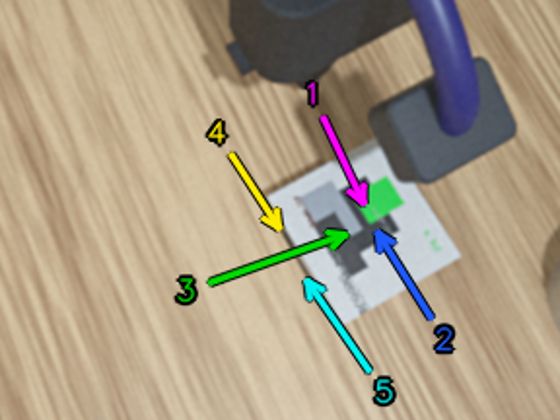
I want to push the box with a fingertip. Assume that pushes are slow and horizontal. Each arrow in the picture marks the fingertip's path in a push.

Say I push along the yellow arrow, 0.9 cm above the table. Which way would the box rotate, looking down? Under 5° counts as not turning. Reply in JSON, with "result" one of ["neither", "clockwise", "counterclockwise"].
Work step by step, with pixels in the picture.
The push goes from [231, 155] to [278, 227].
In the picture, it goes mostly down.
The center of mass is at [359, 230].
The push's line passes left of the center of mass.
Pushing down, left of the center of mass, turns it counterclockwise.
Answer: {"result": "counterclockwise"}
